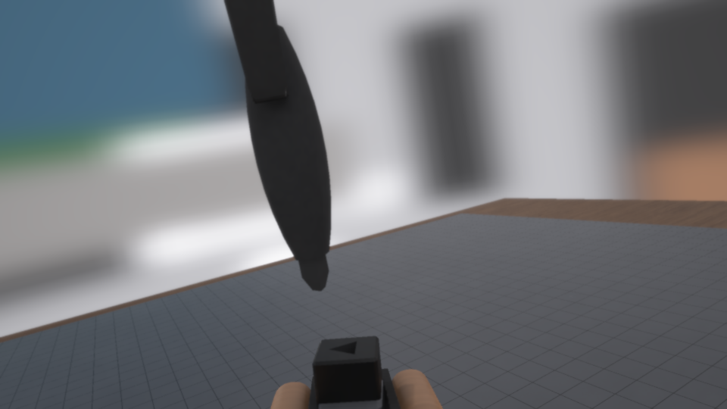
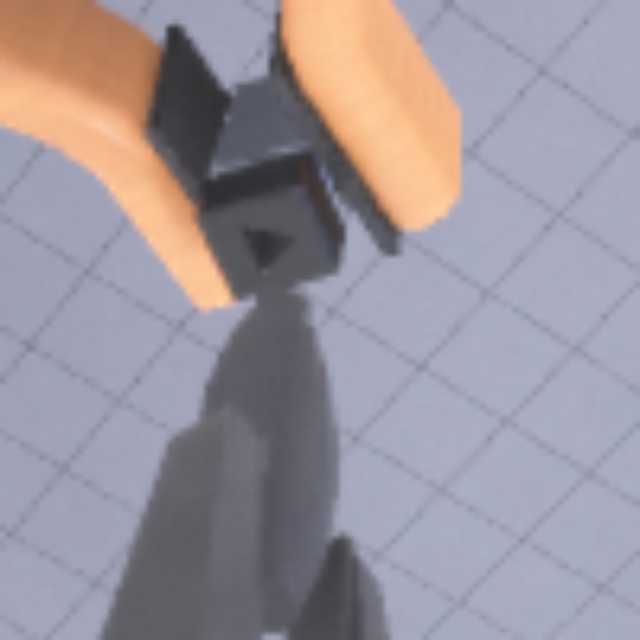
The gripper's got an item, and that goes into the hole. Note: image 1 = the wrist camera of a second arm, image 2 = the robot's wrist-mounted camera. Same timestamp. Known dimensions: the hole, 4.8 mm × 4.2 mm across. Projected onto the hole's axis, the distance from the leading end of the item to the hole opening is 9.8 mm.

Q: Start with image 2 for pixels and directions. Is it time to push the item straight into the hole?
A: Not yet. Tilt the item's back end 4° to the left and 4° further from the camera, pivoting on its tip. Turn it 12° anticlockwise, as seen from its back end. Shift the item 1.8 mm to the left and 2.6 mm further from the camera. Then slide it straight in.
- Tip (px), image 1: [319, 289]
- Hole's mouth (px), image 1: [346, 348]
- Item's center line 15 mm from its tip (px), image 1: [298, 190]
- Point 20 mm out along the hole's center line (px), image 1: [333, 219]
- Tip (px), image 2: [280, 292]
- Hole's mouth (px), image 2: [266, 246]
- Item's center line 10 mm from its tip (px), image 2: [274, 363]
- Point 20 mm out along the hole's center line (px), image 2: [232, 392]
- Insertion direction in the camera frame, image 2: [0.07, -0.51, 0.86]
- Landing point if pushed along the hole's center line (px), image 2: [295, 225]
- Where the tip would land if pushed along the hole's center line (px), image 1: [326, 352]

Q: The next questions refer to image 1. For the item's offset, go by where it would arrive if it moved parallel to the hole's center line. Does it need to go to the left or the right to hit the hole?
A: right

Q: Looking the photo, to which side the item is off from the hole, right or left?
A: Left

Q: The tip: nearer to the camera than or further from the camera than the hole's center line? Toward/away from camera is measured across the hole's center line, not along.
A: Nearer
